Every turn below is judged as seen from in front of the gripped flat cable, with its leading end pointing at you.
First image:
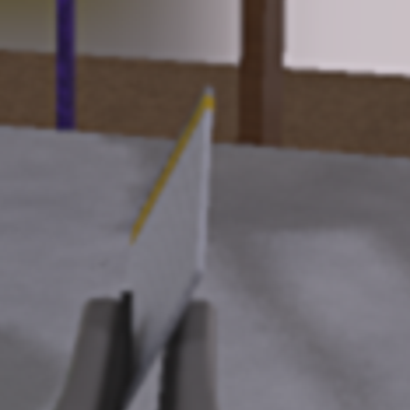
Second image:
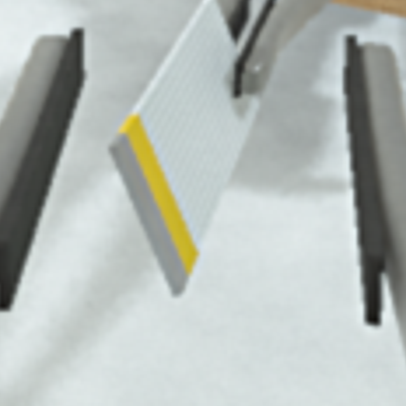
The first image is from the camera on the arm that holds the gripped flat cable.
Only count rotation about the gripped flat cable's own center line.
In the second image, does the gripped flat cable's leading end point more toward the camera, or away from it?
toward
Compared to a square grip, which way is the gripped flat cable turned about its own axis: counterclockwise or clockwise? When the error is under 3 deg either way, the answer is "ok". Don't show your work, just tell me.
counterclockwise
